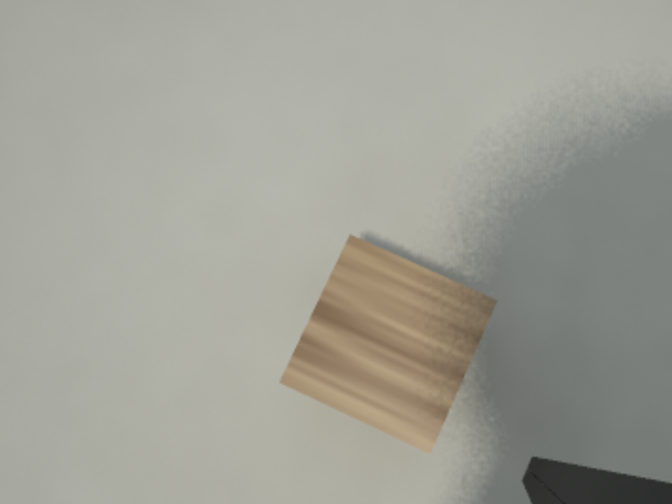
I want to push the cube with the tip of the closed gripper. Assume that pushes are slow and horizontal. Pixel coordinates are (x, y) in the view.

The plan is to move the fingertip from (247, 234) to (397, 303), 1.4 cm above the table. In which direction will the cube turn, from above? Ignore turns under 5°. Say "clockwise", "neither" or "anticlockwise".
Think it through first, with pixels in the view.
In the view, it goes mostly right.
The center of mass is at (392, 344).
The push's line passes above the center of mass.
Pushing right, above the center of mass, turns it clockwise.
Answer: clockwise
